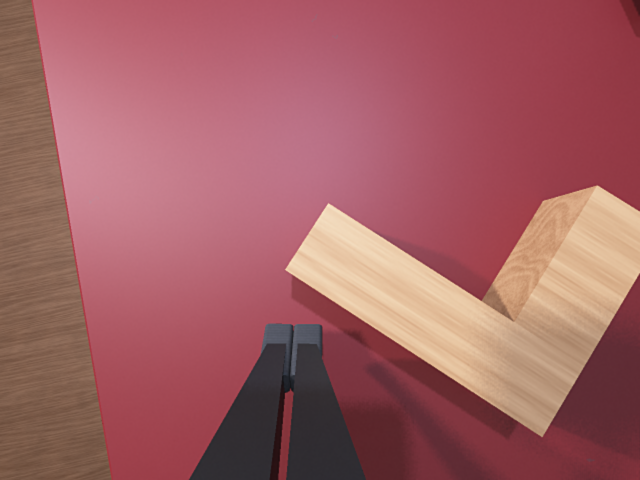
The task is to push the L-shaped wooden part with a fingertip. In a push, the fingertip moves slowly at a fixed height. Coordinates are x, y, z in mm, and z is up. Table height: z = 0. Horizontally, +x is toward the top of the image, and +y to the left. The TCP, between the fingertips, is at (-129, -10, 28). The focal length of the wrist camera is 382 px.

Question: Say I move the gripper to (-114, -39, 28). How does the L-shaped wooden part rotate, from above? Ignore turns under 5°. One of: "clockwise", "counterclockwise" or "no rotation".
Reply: clockwise

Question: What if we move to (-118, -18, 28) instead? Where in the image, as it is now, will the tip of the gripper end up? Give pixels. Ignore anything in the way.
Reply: (315, 304)
